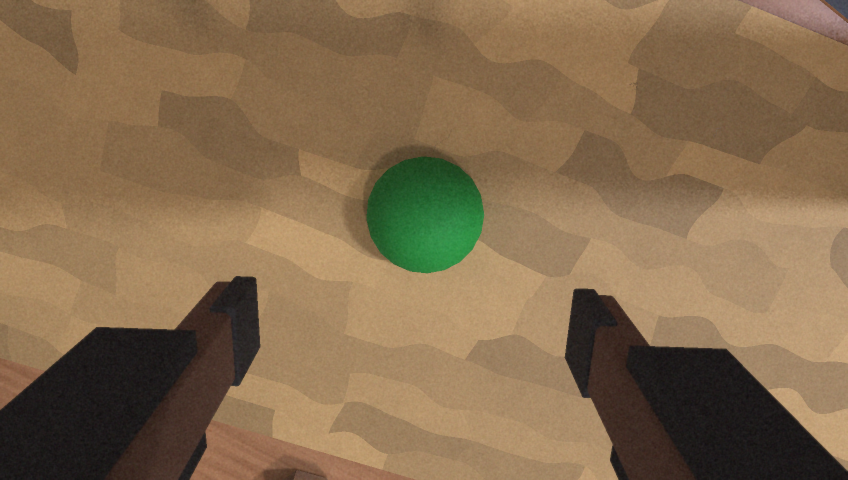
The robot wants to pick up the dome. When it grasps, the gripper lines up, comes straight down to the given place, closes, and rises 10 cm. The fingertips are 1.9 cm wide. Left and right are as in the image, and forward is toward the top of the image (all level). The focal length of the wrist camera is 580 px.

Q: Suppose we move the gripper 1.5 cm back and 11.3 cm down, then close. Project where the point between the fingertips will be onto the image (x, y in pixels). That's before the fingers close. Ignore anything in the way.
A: (418, 239)

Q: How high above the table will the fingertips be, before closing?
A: 1.9 cm

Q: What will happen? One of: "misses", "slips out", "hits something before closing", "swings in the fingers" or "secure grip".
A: slips out

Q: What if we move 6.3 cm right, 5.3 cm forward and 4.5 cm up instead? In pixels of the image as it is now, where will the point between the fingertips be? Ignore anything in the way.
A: (761, 163)

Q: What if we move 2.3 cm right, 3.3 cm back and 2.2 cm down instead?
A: (484, 377)

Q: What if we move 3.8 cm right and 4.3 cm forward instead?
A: (562, 169)

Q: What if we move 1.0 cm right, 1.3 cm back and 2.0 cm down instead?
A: (447, 326)

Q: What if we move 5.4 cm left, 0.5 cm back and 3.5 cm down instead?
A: (258, 286)

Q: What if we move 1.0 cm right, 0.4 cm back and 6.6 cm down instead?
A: (441, 251)

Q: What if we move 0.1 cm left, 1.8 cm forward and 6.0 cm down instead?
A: (413, 200)

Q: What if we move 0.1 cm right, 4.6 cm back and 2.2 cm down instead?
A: (417, 411)
